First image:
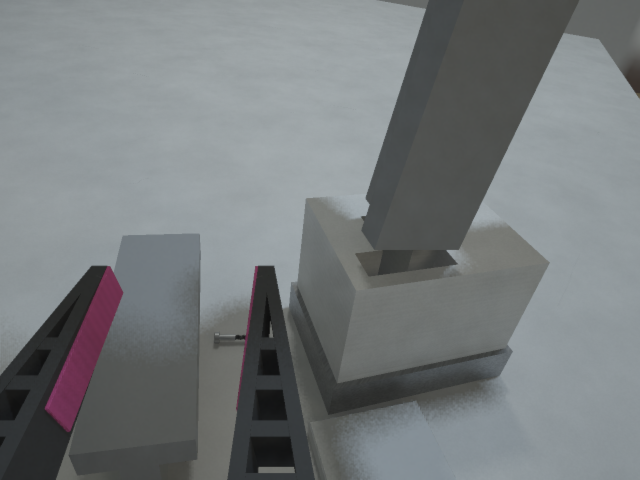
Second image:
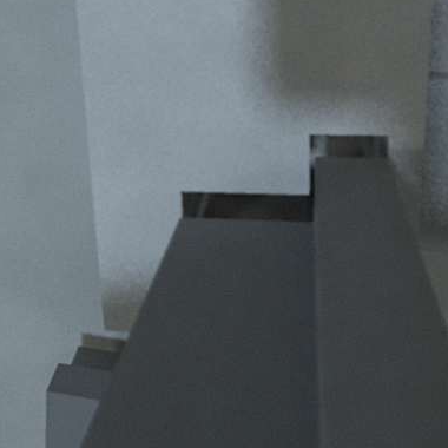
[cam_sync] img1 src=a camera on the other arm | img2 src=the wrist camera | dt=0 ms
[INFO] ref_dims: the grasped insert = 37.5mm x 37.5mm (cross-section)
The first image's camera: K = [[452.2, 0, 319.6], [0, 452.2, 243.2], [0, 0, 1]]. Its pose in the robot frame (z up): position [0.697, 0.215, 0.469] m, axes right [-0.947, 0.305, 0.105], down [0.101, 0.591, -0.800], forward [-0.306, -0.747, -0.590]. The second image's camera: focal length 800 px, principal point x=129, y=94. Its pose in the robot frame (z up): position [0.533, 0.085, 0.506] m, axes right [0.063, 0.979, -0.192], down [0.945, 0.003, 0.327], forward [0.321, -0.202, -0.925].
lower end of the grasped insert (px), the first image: x=396, y=222
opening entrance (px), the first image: x=393, y=240
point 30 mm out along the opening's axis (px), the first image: x=409, y=176
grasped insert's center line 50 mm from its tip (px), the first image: x=442, y=101
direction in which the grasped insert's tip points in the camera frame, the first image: [-0.23, 0.81, 0.54]
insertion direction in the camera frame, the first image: [-0.11, 0.80, 0.59]
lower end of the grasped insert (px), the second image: x=280, y=252
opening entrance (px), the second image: x=281, y=226
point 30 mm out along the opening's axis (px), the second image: x=277, y=314
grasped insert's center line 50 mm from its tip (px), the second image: x=267, y=404
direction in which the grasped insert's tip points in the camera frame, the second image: [0.21, -0.20, 0.96]
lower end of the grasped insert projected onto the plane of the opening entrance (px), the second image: x=281, y=229
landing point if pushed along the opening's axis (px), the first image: x=392, y=240
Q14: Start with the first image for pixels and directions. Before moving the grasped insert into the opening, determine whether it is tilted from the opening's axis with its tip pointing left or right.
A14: left
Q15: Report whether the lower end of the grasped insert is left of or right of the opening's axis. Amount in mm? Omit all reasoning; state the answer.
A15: left, 0.5 mm
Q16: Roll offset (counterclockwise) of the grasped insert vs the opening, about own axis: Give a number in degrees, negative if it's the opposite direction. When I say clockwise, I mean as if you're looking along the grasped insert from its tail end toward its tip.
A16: 0
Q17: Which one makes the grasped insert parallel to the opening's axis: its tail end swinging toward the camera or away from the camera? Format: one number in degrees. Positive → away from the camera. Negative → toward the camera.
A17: -5
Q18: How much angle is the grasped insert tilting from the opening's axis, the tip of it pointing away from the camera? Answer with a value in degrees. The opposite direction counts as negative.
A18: -5
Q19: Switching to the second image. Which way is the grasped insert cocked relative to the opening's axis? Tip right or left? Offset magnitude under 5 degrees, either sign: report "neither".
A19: neither
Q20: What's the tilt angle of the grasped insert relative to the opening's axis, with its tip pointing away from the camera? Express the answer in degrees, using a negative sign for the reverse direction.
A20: +8
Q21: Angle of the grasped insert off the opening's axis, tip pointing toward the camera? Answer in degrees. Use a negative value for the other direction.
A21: -8
